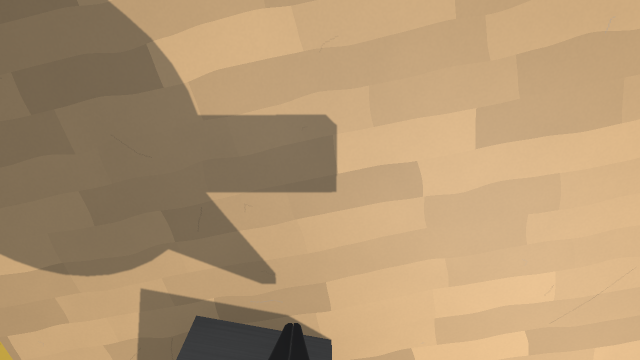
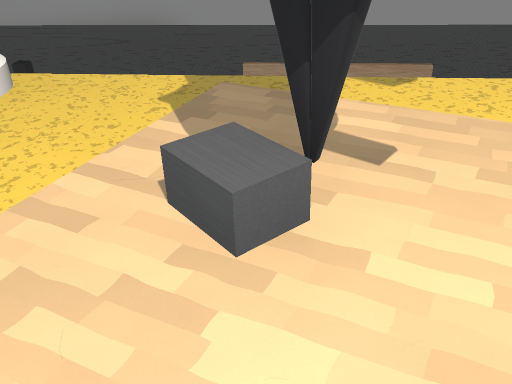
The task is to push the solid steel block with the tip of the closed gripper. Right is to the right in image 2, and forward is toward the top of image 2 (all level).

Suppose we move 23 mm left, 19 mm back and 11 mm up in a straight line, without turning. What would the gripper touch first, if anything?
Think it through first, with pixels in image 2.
Path of the gripper's tip: (312, 160) to (256, 159)
Height above the table: 15 mm to 26 mm
After 14 mm, a finger hits the solid steel block at (272, 118).
Answer: The solid steel block
